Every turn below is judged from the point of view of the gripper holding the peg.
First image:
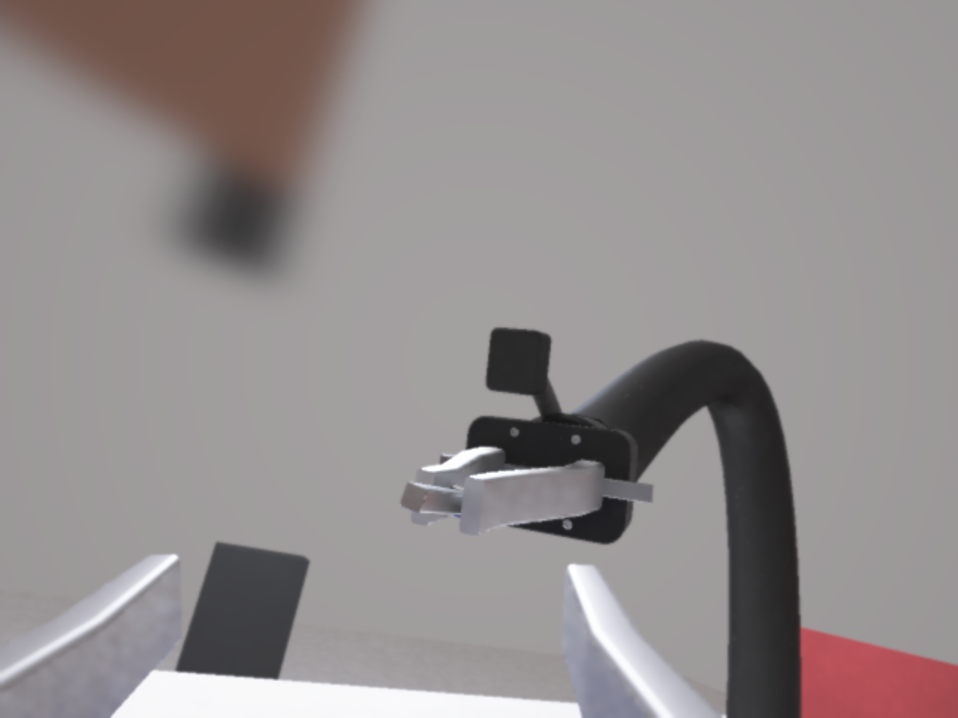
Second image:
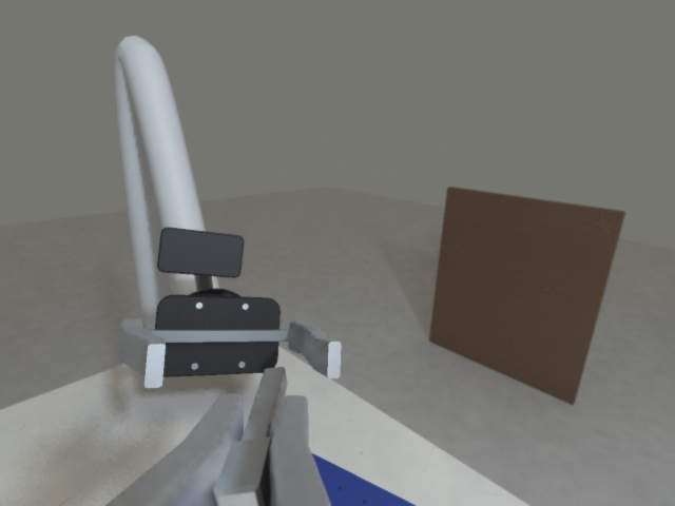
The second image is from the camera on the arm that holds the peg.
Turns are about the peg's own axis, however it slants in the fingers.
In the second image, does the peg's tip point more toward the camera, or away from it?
away

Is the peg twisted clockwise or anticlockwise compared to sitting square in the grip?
anticlockwise

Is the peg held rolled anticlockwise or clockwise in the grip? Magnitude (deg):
10 deg anticlockwise
